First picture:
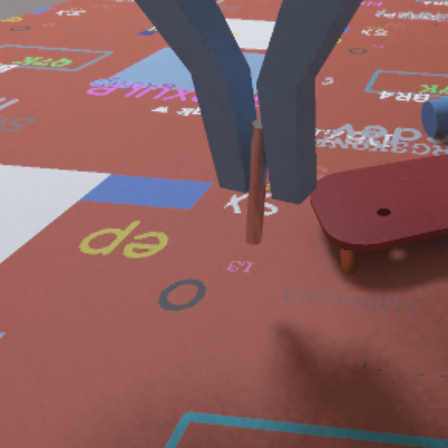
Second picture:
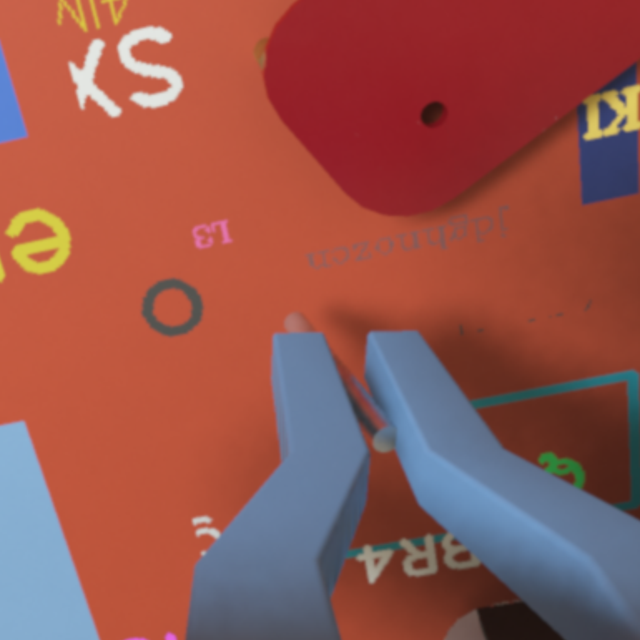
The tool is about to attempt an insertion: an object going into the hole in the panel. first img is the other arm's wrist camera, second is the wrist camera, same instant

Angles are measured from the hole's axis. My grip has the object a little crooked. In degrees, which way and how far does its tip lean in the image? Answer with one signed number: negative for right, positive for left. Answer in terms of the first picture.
10°
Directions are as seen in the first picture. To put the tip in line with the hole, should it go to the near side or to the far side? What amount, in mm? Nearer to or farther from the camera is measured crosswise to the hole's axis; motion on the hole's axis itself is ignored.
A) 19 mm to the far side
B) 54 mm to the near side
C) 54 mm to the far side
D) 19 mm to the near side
A
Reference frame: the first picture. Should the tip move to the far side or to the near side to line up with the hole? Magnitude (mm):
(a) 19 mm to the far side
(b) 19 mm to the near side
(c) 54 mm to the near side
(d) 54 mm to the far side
a
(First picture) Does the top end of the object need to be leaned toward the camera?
No
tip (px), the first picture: (253, 239)
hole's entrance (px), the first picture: (383, 212)
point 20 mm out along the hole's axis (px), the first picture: (383, 156)
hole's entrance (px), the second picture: (434, 114)
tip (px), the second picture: (295, 322)
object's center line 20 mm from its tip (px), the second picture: (341, 381)
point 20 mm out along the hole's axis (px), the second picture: (476, 149)
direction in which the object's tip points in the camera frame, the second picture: [-0.18, -0.35, 0.92]
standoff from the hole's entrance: 8 mm
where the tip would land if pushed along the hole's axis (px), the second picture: (288, 302)
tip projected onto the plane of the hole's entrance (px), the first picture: (257, 262)
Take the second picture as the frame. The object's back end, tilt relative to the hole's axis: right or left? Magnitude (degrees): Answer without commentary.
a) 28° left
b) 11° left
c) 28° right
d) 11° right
d
